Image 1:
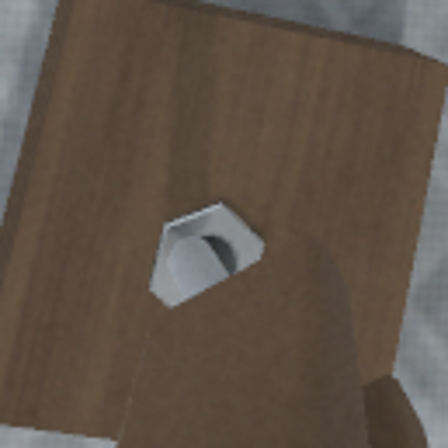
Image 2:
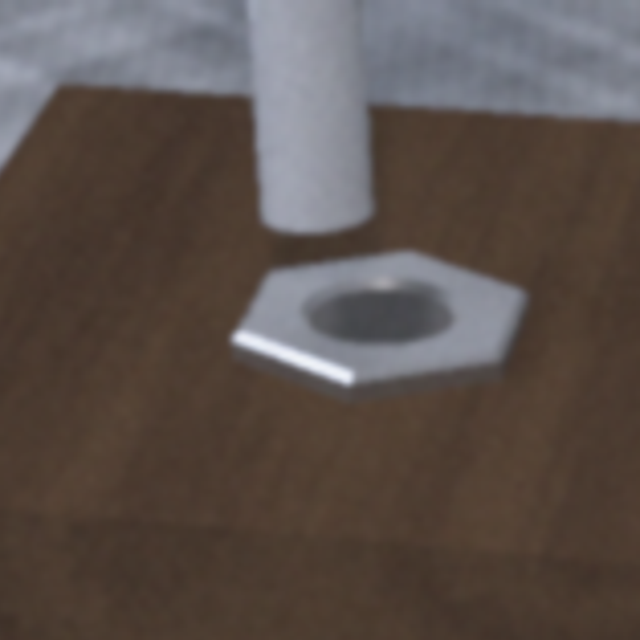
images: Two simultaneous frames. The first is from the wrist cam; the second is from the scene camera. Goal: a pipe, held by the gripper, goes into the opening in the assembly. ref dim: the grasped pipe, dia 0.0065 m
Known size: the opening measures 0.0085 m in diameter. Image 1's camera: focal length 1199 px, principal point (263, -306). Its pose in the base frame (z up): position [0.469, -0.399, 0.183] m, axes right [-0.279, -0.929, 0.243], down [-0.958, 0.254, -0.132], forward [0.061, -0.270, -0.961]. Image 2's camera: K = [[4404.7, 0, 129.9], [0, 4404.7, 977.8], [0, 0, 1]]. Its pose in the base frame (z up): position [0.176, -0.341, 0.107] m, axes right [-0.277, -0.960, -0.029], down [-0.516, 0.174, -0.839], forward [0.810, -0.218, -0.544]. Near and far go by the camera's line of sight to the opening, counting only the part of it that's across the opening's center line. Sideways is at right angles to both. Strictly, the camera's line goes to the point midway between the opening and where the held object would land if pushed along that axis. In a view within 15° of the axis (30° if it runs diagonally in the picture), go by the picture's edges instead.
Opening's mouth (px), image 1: (208, 267)
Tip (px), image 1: (191, 260)
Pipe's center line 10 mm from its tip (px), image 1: (201, 278)
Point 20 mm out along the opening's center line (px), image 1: (239, 316)
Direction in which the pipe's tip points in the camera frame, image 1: [-0.20, 0.21, 0.96]
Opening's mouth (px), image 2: (381, 310)
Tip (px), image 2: (317, 213)
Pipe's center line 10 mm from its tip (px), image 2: (307, 46)
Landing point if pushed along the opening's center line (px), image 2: (317, 292)
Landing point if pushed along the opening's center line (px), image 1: (184, 249)

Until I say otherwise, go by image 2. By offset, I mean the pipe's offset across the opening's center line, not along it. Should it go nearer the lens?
Yes

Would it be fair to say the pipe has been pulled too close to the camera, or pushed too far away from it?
pushed

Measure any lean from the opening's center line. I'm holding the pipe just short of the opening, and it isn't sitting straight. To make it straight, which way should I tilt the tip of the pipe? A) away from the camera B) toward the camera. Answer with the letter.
A

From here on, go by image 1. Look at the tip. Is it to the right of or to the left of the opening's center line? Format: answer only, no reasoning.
Left
